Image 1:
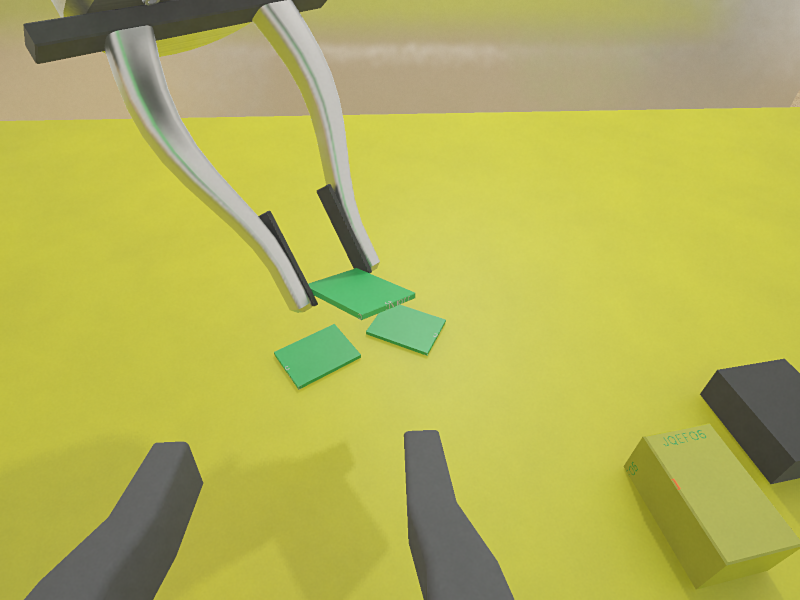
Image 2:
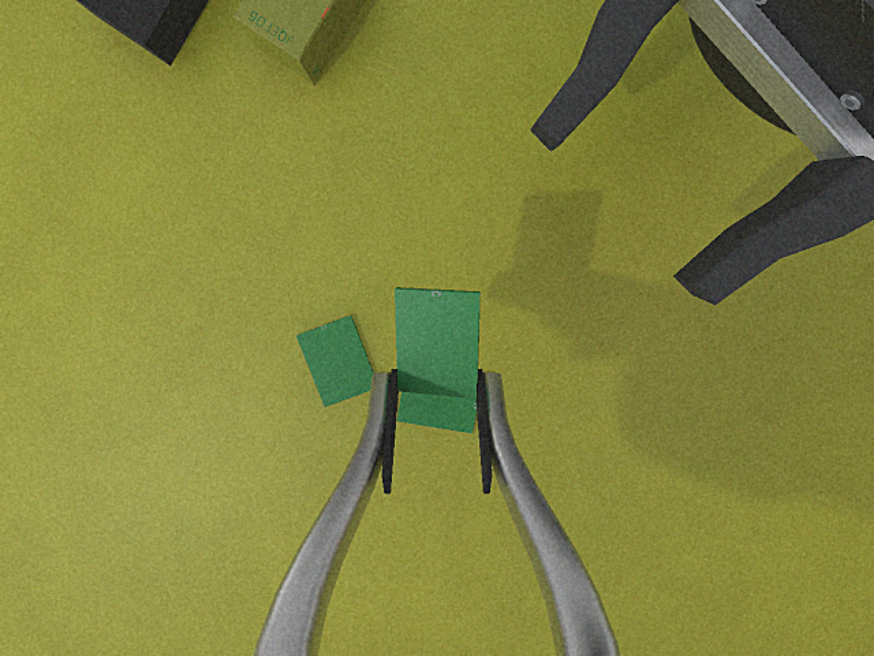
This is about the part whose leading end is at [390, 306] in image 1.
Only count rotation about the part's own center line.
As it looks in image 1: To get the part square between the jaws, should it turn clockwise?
No
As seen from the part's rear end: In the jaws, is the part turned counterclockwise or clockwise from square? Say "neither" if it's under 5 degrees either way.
Counterclockwise
